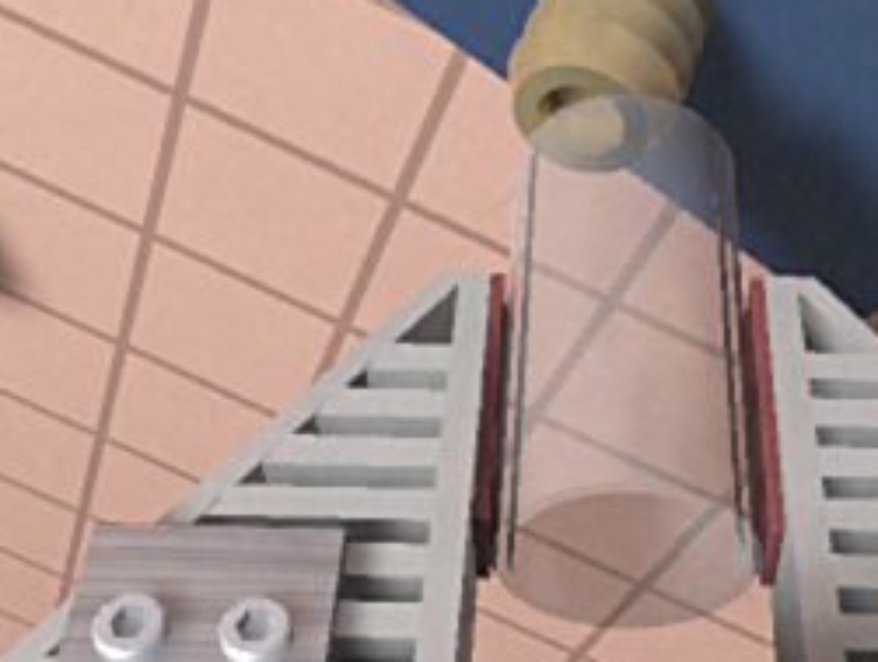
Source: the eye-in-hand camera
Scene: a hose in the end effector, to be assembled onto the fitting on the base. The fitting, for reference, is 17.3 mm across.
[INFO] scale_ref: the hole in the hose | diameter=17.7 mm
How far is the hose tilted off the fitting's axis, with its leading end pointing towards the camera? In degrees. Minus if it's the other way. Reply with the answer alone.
-4
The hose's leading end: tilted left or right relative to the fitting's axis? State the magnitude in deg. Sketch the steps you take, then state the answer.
Leading end at (624, 173)
30 mm back along its center line: (625, 435)
If it were straight, that would be at (531, 424)
The difference has a component of 90.6 px right
At about 12.5 px/mm, that's 90.6 / 12.5 = 7.2 mm
Its tail end leans asin(7.2 / 30) = 14° that way, so its leading end points left
So: 14° left
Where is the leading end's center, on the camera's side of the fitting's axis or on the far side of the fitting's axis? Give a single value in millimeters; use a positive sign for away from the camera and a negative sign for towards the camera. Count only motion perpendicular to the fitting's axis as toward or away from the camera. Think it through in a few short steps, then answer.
Leading end at (624, 173), fitting at (580, 121)
Gap along the axis ≈ 3.8 mm
Pushed straight on, it lands at (634, 146)
Its miss has a component of 3.7 px away from the camera
Scale that way ≈ 7.54 px/mm
Offset = 3.7 / 7.54 = 0.5 mm
So: 0.5
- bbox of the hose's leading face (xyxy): [517, 91, 733, 247]
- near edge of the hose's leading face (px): (655, 94)
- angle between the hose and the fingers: 0°
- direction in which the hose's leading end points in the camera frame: [0.03, -0.72, 0.69]
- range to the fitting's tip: 14.4 cm
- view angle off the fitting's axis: 44°
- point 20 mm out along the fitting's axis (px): (517, 271)
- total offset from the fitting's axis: 5.7 mm
